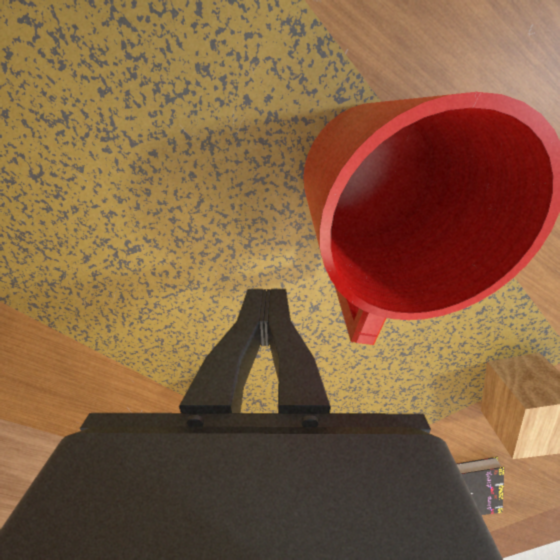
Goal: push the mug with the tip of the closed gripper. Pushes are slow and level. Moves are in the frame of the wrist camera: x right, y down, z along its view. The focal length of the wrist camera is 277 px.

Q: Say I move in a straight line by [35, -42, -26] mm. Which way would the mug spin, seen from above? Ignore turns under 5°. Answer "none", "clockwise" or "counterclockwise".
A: clockwise

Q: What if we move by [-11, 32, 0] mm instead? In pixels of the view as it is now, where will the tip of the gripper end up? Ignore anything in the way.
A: [248, 359]

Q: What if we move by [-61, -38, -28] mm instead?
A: [129, 221]

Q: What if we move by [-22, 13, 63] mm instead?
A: [243, 311]

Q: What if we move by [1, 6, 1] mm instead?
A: [269, 311]
